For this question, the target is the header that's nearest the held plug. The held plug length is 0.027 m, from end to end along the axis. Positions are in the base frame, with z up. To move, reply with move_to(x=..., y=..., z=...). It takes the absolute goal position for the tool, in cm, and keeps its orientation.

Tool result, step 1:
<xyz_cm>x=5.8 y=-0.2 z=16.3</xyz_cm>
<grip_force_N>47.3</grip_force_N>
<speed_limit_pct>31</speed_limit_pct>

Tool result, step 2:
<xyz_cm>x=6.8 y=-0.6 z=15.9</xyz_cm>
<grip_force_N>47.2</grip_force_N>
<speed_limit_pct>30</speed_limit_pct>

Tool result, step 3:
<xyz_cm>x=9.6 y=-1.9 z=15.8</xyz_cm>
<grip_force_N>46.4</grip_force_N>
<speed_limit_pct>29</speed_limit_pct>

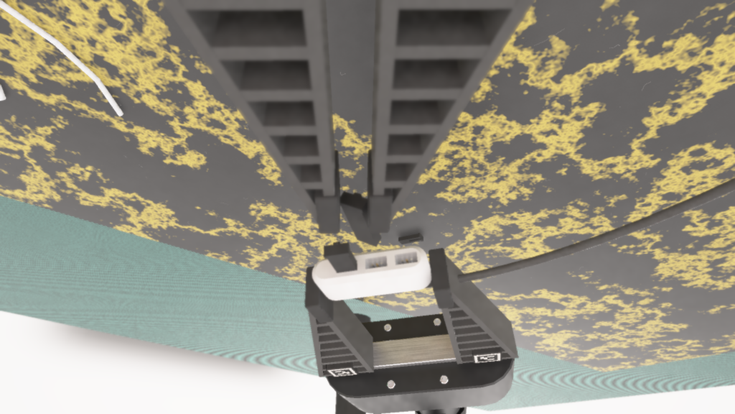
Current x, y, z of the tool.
x=9.6 y=-1.9 z=15.8

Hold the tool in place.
move_to(x=9.6, y=-1.9, z=15.8)
